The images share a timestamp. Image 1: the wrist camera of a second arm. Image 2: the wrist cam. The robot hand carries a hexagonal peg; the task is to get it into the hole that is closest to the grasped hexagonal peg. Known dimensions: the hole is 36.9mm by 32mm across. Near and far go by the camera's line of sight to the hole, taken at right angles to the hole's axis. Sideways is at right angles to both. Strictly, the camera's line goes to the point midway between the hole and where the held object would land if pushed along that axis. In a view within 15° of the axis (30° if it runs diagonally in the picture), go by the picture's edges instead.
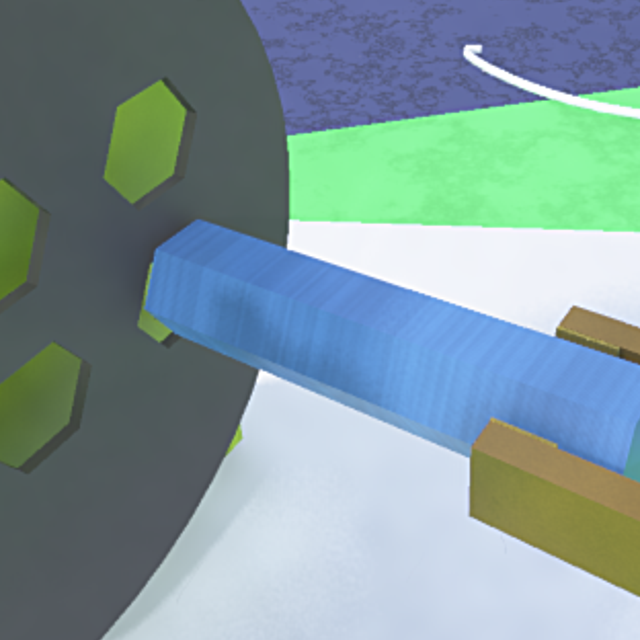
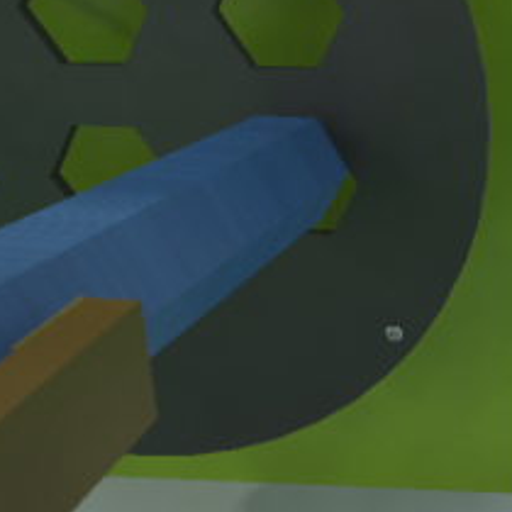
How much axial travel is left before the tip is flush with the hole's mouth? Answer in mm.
3.2 mm
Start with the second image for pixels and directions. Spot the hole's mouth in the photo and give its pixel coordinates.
(295, 183)
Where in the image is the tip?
(289, 167)
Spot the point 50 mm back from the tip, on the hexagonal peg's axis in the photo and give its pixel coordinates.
(190, 228)
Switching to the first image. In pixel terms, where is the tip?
(186, 276)
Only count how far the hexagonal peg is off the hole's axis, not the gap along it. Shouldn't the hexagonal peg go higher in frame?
No
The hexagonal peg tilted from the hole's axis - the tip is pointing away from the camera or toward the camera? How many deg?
Away, 4°
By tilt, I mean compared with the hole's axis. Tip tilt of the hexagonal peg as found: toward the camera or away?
As found, the tip is tilted 4° away from the camera.
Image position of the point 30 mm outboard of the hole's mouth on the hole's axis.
(261, 323)
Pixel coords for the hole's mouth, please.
(180, 289)
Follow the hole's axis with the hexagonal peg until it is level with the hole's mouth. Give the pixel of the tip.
(178, 273)
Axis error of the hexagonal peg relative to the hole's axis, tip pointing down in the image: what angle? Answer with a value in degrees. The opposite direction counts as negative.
1
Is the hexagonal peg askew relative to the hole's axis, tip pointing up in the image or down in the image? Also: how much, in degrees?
Down, 1°
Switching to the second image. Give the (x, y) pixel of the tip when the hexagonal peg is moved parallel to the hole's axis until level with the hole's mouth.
(294, 164)
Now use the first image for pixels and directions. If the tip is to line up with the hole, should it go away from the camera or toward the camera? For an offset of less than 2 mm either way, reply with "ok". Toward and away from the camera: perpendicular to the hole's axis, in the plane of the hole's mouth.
Away
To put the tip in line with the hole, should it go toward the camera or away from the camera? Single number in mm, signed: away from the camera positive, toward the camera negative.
4.3
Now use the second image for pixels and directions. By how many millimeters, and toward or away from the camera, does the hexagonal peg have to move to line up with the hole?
4.1 mm away from the camera.
